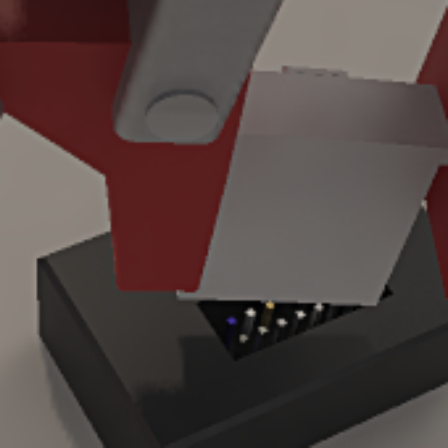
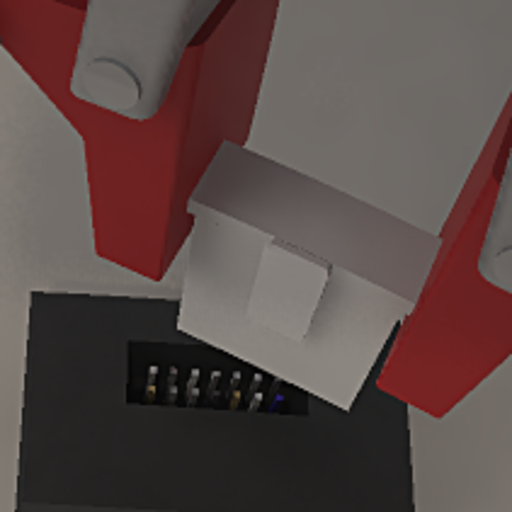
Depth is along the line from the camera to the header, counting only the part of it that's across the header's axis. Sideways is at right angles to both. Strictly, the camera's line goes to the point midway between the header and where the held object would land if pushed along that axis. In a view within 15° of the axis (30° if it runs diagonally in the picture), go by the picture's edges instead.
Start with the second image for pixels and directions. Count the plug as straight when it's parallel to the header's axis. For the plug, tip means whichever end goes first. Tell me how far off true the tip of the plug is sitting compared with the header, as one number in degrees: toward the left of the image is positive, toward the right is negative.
-2°
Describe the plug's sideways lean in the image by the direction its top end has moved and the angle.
Left, 2°
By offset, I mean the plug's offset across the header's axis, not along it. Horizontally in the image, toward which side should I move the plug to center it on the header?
The left.
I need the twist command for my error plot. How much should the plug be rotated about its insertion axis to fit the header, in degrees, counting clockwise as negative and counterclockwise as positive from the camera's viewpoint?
25°
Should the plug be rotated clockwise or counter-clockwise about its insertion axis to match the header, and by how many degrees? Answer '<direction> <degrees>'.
counter-clockwise 25
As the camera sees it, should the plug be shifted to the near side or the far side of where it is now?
the near side
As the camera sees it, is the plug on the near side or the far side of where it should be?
the far side
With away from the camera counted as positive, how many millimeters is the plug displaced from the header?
2.3 mm
